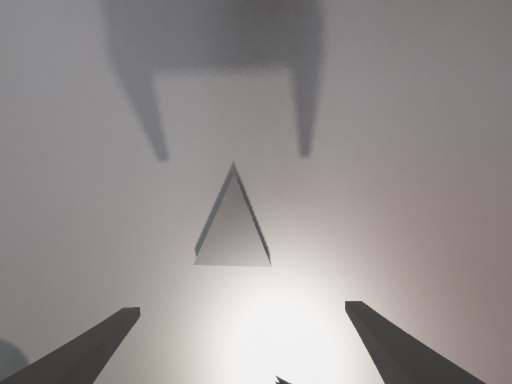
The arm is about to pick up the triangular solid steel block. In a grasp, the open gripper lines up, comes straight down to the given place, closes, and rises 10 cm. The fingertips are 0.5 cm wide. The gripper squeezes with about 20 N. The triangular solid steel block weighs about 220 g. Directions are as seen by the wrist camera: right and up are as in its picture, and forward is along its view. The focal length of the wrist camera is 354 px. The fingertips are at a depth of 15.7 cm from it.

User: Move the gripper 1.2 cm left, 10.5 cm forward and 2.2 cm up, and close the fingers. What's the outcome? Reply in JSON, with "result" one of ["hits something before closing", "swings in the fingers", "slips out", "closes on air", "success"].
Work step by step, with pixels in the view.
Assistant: Open fingertips: (169, 234) and (292, 230)
Their height above the table: 0.7 cm
Way in: clear.
The fingers overlap it by 0.8 cm from their tips.
Width at the pads: 3.8 cm
Once gripped, the pads press on it about 25° from head-on.
Weight: about 220 g
Center of mass: (233, 233), 0.1 cm horizontally from the middle of where it's gripped
The pads can hold that.
Answer: {"result": "success"}

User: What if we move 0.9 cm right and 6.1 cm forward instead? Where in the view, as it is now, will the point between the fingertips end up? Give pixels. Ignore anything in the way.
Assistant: (259, 276)

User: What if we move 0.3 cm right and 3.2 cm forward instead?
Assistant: (249, 288)

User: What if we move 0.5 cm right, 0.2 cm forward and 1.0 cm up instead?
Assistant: (254, 284)

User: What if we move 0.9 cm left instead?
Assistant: (221, 308)

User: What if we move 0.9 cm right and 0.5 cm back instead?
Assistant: (262, 312)

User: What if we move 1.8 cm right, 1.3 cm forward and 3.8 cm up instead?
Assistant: (280, 220)

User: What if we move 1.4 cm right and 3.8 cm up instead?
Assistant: (274, 223)

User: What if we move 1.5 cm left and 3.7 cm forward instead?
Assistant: (217, 286)
